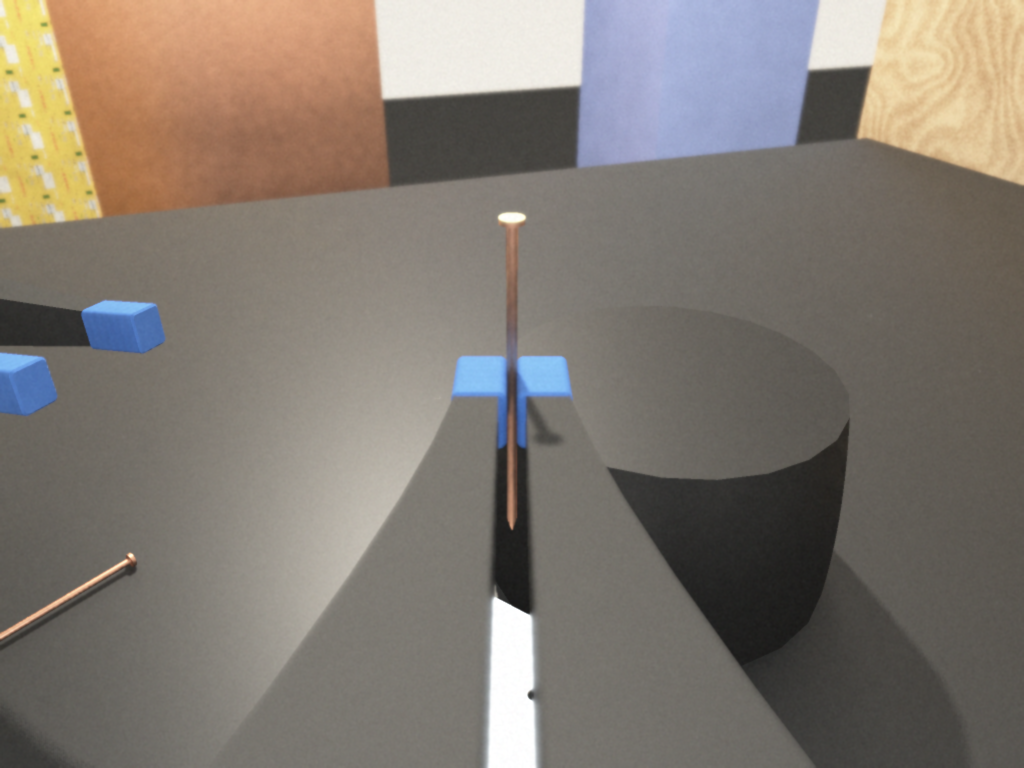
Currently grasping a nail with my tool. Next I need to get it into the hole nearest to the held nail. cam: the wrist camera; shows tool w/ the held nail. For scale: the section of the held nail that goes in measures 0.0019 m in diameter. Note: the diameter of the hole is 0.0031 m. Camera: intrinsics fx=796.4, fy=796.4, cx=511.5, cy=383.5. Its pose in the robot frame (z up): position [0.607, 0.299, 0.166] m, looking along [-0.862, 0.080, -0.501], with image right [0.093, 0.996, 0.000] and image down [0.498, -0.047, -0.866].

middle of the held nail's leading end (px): (511, 528)
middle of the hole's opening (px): (534, 694)
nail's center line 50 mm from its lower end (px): (511, 295)
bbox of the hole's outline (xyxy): [527, 688, 542, 700]
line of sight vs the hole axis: 38.7°
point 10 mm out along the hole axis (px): (535, 662)
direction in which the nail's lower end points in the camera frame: [0.00, 0.87, 0.50]

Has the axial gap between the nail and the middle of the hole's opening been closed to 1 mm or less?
no
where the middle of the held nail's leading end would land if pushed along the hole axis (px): (511, 670)
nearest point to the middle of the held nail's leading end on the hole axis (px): (538, 551)
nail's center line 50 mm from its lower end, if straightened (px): (511, 295)

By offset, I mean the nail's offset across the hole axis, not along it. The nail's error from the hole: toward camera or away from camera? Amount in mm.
Away from camera, 6 mm.

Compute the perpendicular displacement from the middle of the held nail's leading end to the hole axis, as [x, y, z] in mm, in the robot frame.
[6.9, 4.3, 0.0]

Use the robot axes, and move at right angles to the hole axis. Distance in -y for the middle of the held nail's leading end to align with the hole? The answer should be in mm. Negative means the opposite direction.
-4

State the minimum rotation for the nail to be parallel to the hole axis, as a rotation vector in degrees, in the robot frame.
[0, 0, 0]

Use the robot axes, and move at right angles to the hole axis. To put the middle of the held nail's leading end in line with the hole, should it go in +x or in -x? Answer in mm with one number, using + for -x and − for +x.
-7
